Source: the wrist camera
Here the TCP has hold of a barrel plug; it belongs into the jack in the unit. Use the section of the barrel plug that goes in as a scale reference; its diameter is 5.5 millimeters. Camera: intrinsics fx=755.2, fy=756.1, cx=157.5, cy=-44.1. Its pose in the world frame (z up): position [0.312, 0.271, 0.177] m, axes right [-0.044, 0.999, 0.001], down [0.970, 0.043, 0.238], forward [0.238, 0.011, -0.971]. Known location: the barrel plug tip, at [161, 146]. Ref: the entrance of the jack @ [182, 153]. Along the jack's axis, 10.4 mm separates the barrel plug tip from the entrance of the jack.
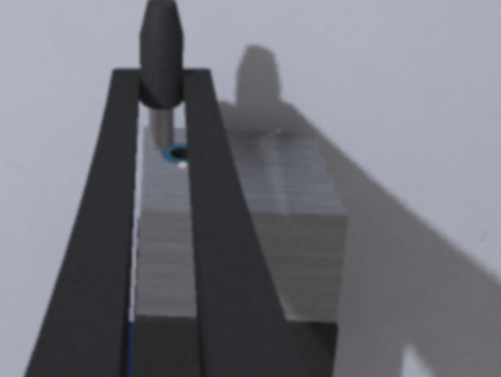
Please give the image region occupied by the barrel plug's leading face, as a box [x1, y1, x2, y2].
[152, 141, 170, 151]

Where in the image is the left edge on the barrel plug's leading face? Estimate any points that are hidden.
[152, 146]

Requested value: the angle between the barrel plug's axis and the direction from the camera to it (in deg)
60

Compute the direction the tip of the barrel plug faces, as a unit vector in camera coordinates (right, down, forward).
[0.00, 0.96, 0.28]

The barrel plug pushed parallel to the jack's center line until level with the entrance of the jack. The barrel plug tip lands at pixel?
[159, 190]

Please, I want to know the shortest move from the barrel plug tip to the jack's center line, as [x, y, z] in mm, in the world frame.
[0.0, 5.5, -16.6]

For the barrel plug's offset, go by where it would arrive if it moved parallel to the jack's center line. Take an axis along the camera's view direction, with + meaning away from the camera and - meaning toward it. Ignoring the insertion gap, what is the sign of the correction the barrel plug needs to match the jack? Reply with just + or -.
+

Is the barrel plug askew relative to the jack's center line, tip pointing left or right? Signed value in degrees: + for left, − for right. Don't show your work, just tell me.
-2

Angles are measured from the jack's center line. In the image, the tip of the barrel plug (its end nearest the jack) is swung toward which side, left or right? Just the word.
right

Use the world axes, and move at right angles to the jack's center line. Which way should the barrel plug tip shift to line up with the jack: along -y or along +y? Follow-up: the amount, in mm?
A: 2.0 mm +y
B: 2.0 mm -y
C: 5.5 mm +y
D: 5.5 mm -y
C

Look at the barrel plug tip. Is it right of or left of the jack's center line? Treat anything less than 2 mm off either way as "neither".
Left

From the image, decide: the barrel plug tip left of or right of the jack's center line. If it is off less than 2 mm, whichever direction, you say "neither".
Left

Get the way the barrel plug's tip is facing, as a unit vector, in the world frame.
[1.00, 0.04, -0.04]

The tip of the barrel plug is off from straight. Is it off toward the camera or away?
away

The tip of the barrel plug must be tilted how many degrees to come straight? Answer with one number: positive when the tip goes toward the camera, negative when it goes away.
+3°
